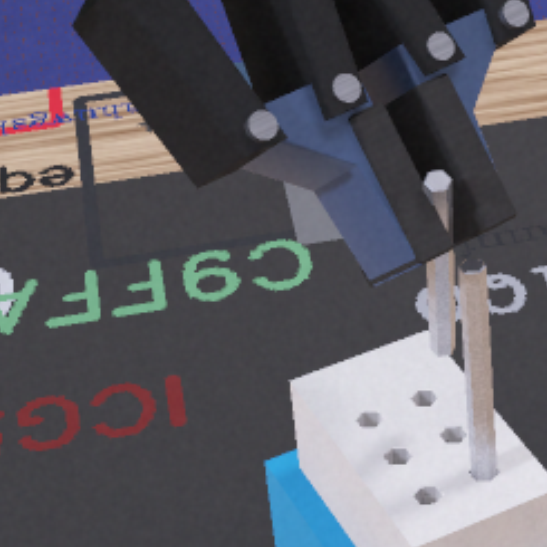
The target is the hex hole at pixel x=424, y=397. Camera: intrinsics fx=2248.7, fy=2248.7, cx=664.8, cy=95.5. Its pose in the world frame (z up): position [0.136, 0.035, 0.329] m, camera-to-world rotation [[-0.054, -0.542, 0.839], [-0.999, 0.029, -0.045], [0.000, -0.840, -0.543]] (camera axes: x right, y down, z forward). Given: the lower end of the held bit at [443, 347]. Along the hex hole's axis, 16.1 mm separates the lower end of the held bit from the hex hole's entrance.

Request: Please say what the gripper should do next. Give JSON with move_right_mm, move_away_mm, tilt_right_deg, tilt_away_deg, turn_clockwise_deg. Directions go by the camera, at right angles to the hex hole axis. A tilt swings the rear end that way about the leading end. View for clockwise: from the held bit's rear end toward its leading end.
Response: {"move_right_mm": -3.8, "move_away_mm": 6.6, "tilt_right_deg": -1, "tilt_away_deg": 20, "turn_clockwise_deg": 11}
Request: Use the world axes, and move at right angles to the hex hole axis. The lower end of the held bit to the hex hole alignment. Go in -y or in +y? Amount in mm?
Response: 4.3 mm +y
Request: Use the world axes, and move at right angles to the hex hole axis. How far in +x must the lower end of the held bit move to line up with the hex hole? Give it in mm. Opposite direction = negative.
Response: 6.2
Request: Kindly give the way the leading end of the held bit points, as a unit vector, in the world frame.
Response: [0.34, 0.04, -0.94]
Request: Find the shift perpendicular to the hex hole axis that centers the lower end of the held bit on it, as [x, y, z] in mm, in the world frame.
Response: [6.2, 4.3, 0.0]
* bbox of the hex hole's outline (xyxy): [411, 389, 436, 405]
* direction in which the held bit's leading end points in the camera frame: [-0.06, 0.61, 0.79]
